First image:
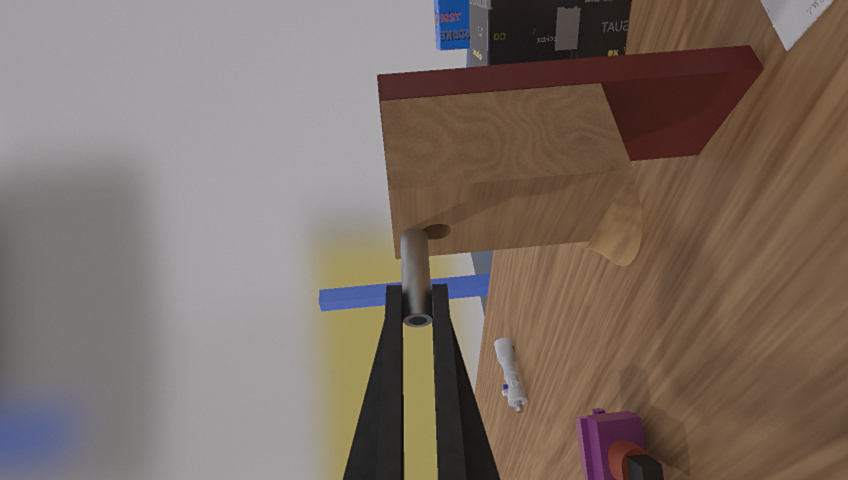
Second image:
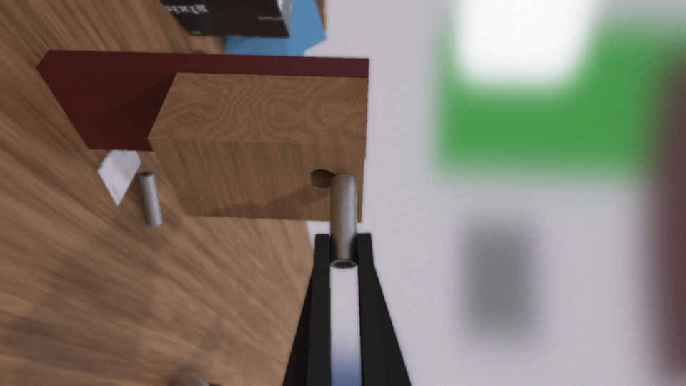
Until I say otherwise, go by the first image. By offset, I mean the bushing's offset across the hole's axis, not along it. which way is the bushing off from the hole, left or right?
left
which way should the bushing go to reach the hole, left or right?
right
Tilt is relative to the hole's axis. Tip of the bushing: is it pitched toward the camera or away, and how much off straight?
Away, 8°
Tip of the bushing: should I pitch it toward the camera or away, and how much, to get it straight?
Toward, 8°
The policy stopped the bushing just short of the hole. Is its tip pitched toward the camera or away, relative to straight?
Its tip is pitched away from the camera.
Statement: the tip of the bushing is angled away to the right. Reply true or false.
true
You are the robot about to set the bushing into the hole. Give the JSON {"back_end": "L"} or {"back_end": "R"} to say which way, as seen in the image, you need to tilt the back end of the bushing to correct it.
{"back_end": "R"}
